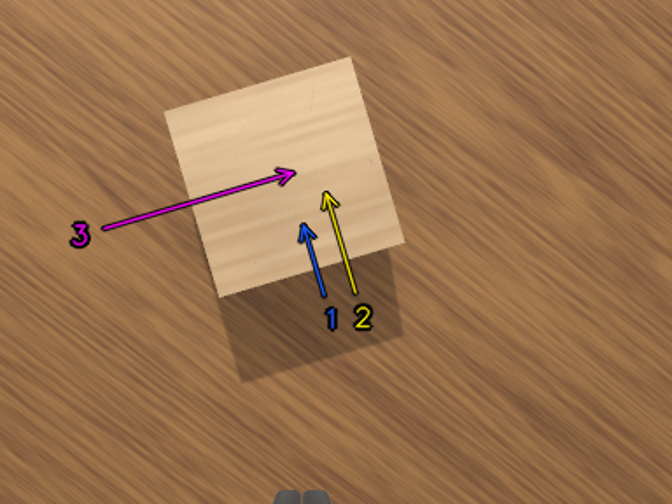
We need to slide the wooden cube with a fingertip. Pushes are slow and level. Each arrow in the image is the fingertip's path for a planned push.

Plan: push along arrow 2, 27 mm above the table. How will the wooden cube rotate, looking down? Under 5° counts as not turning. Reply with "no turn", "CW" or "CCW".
CCW
